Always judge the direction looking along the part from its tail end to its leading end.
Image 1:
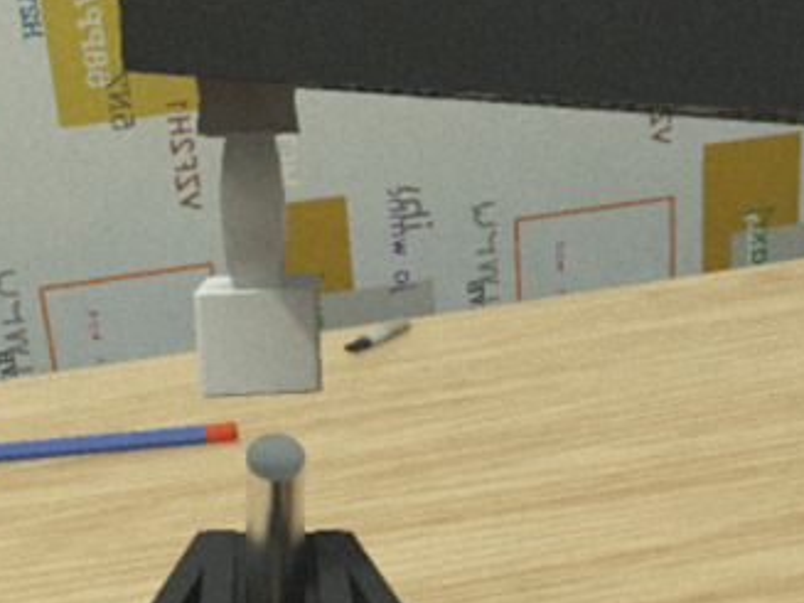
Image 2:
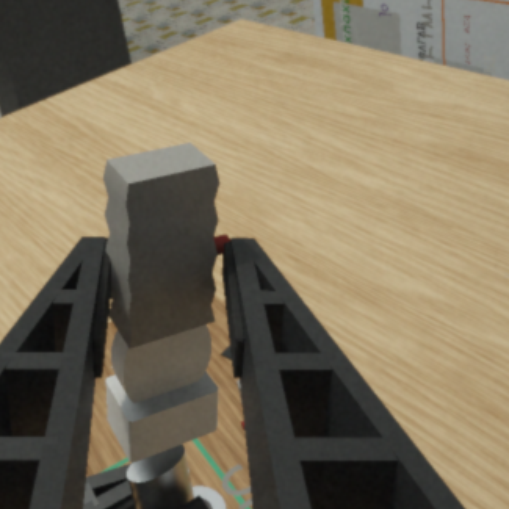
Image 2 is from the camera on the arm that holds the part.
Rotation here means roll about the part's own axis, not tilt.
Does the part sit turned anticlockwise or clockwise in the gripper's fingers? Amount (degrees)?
25 degrees anticlockwise
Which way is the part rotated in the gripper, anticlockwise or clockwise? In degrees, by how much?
25 degrees anticlockwise
